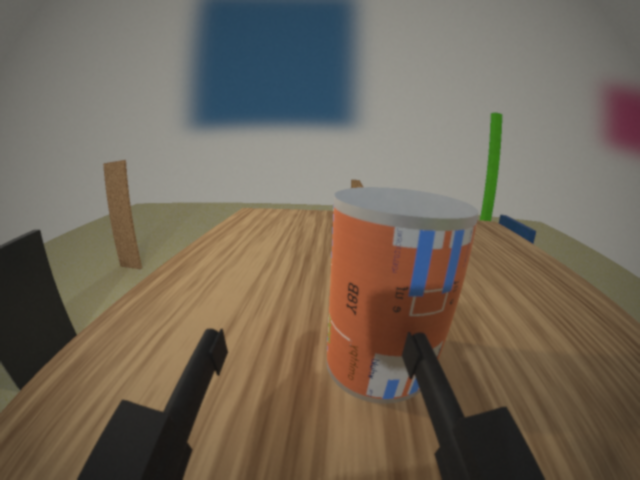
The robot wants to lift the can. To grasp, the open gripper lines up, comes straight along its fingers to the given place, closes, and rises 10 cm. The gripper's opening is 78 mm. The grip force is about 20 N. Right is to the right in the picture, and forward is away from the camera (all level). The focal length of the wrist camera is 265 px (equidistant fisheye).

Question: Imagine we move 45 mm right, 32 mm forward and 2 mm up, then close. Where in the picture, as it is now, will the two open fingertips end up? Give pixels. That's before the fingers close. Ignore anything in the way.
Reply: (327, 302) and (461, 299)

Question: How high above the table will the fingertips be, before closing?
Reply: 57 mm

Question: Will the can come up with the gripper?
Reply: Yes

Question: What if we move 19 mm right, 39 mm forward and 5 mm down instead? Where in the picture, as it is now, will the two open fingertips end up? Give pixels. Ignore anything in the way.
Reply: (280, 304) and (415, 304)
